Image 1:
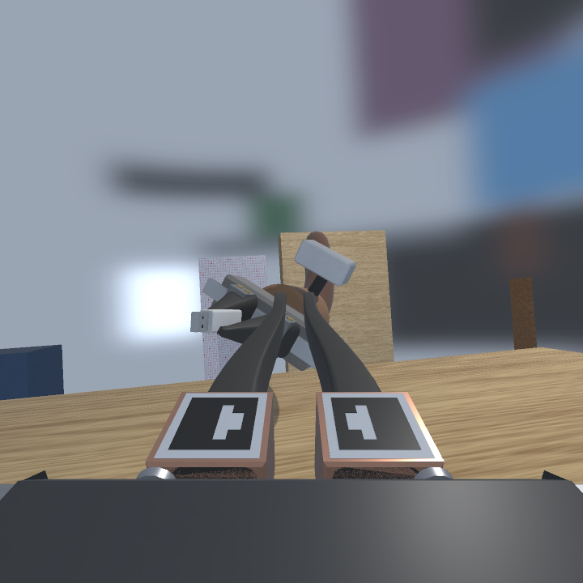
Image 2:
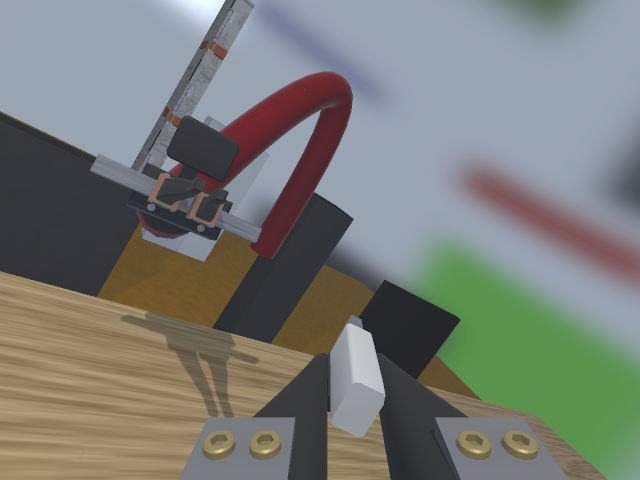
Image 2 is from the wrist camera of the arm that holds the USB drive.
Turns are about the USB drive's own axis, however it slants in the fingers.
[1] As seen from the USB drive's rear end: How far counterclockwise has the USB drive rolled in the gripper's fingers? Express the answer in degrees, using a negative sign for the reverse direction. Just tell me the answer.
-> -28
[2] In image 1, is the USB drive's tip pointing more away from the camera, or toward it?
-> Toward
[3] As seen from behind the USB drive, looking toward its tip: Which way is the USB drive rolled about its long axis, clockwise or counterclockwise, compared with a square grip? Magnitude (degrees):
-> Clockwise, 28°
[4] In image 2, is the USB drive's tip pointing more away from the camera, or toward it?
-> Away
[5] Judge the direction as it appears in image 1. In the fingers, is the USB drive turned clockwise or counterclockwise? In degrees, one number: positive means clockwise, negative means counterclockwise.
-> -28
